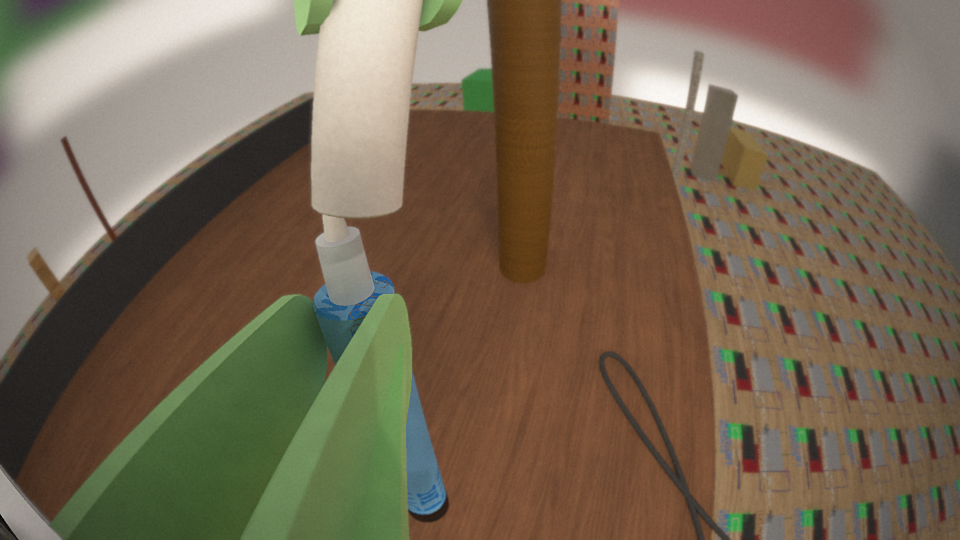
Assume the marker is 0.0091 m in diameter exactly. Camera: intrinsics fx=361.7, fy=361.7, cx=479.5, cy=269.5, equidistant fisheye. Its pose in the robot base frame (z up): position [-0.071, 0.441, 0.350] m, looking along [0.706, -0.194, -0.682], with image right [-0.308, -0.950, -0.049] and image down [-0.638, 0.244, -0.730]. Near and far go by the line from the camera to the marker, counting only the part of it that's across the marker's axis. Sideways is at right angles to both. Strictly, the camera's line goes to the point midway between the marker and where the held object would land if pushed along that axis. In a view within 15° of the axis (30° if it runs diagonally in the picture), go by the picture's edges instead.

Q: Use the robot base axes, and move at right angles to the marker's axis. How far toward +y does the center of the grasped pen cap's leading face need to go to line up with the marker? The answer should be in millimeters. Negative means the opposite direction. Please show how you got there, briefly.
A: Move to the right ≈ -4.0 mm, along [0.10, -0.99, -0.09]
Move further from the camera ≈ 13.1 mm, along [0.98, 0.12, -0.18]
y: -4.0 × -0.99 + 13.1 × 0.12 = 5.5 mm
Answer: 5.5
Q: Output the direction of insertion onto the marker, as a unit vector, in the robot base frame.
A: [-0.19, 0.07, -0.98]
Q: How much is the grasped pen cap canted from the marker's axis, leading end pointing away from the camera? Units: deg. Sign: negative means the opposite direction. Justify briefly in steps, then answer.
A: If it were straight, the grasped pen cap would be seen about 72° from end-on
It's seen about 74° from end-on
Its tail end leans 74 - 72 = 2° further from the camera, so its leading end points nearer to the camera
Answer: -2
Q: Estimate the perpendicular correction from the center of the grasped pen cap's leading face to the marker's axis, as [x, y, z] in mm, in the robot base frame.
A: [12.3, 5.5, -2.0]
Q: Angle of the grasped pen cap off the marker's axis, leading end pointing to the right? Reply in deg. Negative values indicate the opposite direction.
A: -11
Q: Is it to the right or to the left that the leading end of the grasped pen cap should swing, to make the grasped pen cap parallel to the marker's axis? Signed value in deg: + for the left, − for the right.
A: -11
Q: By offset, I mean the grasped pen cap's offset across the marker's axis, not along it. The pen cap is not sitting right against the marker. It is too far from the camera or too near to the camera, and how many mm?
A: Too near to the camera, by 13.1 mm.
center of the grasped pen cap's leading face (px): (356, 204)
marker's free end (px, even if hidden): (327, 194)
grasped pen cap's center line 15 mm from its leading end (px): (362, 93)
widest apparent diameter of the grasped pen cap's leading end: 90 px
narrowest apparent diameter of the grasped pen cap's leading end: 26 px
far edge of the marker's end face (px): (327, 192)
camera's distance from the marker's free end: 6.3 cm
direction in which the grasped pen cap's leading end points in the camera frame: [-0.12, 0.90, 0.42]
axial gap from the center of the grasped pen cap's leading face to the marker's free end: 1.3 mm
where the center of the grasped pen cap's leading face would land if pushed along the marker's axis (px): (358, 213)
